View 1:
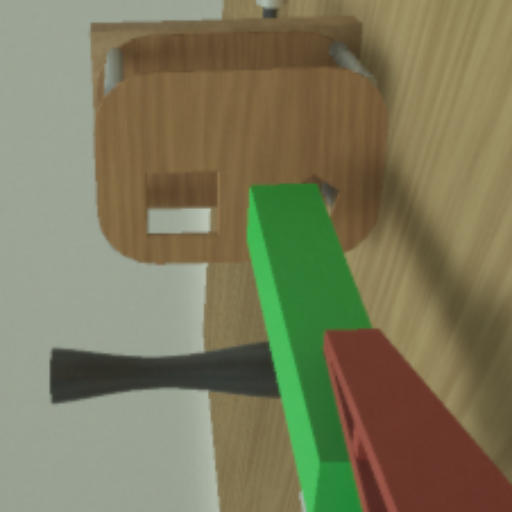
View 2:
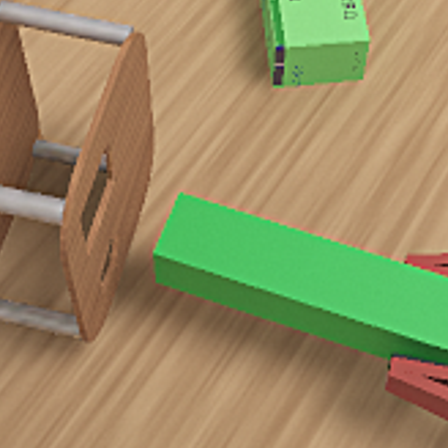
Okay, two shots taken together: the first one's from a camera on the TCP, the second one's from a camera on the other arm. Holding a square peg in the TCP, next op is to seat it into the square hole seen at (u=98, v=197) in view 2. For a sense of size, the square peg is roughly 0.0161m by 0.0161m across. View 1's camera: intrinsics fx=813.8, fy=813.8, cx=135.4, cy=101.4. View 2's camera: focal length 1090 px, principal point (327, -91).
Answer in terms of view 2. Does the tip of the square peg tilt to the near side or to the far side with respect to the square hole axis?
far side
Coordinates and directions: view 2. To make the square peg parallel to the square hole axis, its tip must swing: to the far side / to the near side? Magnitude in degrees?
near side, 3 degrees
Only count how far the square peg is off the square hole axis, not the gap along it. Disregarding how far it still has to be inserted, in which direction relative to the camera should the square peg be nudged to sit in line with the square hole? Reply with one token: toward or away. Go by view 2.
toward
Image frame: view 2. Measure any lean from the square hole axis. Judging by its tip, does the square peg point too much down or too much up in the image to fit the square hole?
up
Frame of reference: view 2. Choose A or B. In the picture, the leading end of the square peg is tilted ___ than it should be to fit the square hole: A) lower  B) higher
B
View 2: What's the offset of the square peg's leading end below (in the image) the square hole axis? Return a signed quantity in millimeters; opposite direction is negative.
5.2
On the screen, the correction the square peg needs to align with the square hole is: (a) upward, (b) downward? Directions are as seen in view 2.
(a) upward
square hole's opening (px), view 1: (183, 205)
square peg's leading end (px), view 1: (281, 211)
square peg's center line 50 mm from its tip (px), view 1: (325, 361)
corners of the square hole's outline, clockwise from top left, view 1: (147, 174), (218, 172), (217, 234), (149, 236)
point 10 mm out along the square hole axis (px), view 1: (185, 223)
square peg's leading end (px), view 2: (167, 237)
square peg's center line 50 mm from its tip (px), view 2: (368, 302)
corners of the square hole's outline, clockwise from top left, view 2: (108, 141), (114, 180), (88, 254), (81, 217)
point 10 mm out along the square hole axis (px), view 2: (142, 207)
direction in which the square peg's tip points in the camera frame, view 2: [-0.96, -0.26, 0.14]
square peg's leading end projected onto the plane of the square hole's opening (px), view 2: (113, 225)
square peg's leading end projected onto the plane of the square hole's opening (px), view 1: (271, 187)
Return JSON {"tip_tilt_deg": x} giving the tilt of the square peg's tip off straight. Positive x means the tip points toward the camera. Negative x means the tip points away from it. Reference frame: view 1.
{"tip_tilt_deg": 6}
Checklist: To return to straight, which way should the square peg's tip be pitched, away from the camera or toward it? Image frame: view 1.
The tip should be pitched 6° away from the camera.
